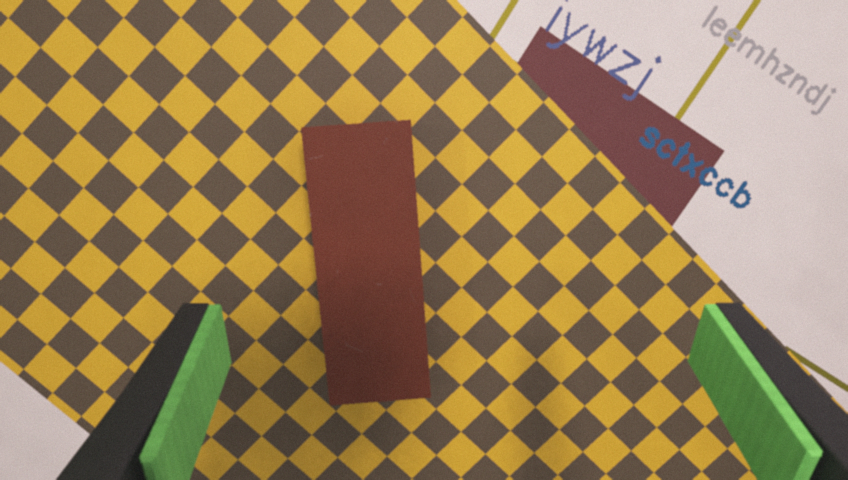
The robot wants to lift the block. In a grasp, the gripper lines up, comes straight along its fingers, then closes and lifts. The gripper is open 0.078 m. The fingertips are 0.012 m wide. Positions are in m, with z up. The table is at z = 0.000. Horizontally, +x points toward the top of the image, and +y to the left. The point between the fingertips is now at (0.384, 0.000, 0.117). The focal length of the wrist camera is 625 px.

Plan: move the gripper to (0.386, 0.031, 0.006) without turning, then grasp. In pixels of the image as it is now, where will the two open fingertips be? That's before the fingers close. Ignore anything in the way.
(224, 219) and (455, 219)

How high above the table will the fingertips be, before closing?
0.006 m

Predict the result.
It's held firmly, and lifts cleanly.
